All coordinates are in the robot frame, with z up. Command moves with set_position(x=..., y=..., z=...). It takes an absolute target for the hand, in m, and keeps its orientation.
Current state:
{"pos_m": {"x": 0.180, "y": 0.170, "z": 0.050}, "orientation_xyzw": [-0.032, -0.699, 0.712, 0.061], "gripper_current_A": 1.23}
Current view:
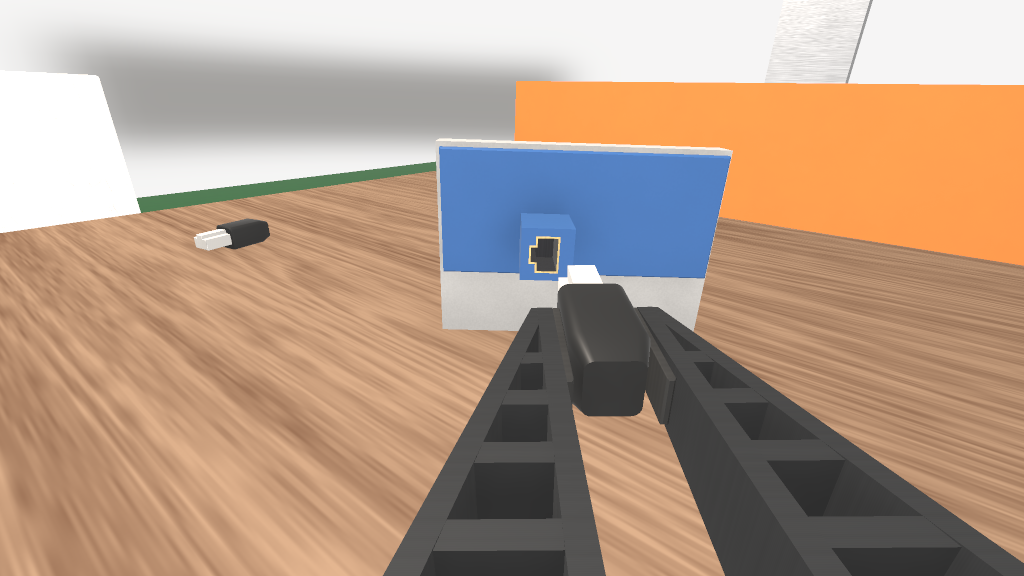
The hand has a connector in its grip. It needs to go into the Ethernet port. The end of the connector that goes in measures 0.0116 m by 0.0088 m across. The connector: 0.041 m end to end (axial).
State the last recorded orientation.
[-0.032, -0.699, 0.712, 0.061]
